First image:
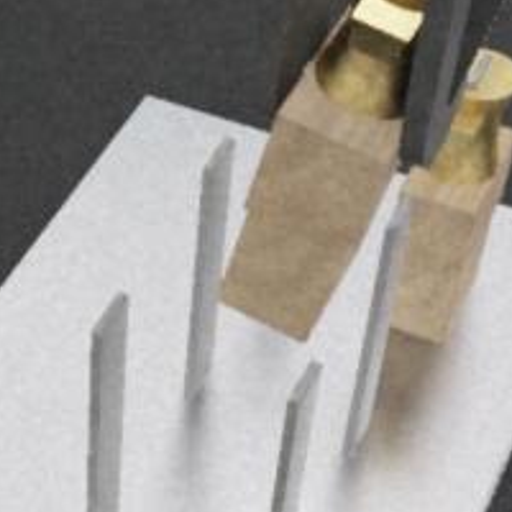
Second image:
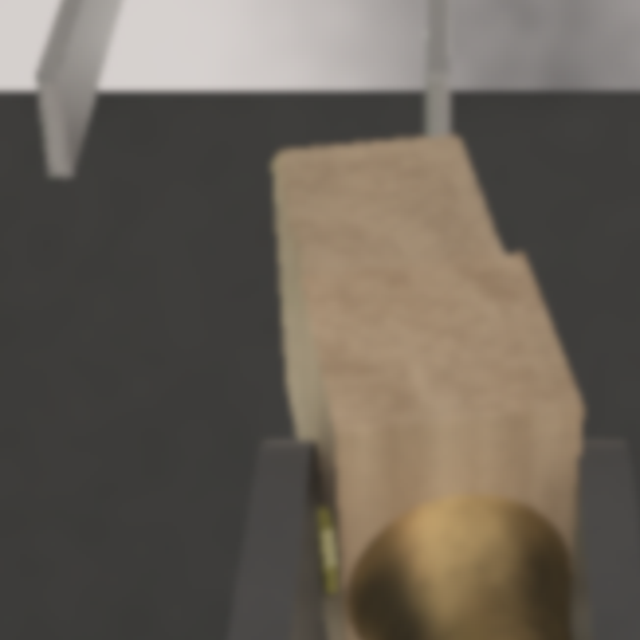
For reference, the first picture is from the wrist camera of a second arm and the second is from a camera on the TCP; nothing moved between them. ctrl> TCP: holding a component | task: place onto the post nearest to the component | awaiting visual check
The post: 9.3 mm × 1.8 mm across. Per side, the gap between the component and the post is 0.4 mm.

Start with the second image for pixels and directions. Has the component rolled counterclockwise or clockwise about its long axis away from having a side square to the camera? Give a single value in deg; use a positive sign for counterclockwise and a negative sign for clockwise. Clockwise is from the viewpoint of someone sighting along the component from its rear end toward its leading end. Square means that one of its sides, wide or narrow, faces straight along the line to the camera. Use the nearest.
-11
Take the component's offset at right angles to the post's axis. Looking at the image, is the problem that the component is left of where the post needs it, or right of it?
It's left of it.
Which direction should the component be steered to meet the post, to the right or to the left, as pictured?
It should be steered to the right.
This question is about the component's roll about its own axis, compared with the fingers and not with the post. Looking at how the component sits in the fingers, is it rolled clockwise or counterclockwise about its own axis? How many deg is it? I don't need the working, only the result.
0 degrees
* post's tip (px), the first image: (305, 381)
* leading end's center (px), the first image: (288, 274)
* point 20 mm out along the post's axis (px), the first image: (322, 277)
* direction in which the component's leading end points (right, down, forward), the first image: [-0.14, 0.61, 0.78]
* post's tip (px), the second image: (437, 129)
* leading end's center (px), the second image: (371, 267)
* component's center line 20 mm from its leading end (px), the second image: (418, 438)
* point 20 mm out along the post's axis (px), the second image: (435, 272)
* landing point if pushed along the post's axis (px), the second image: (379, 132)
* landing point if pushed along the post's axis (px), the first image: (274, 371)
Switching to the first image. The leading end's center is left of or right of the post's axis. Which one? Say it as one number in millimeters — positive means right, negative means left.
-4
